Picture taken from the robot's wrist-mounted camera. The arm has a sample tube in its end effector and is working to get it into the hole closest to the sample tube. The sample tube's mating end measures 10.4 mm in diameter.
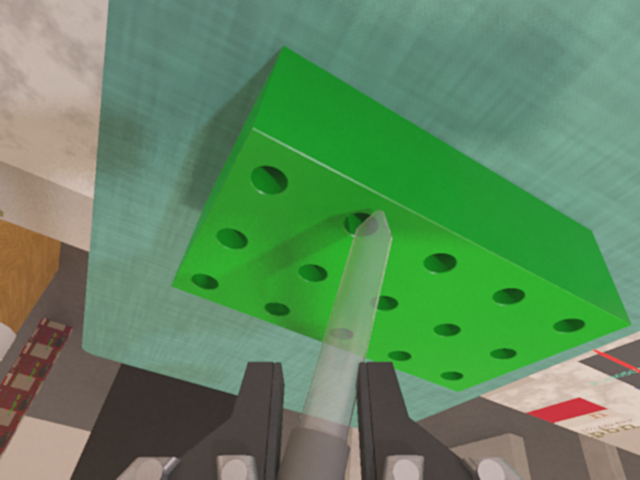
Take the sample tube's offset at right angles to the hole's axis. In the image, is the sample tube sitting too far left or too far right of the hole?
Right
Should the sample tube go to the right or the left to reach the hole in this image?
The left
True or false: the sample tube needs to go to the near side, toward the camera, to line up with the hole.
False
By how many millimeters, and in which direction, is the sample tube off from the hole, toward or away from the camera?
9.8 mm toward the camera
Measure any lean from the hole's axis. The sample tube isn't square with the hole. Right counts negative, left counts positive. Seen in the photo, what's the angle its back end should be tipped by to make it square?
-9°
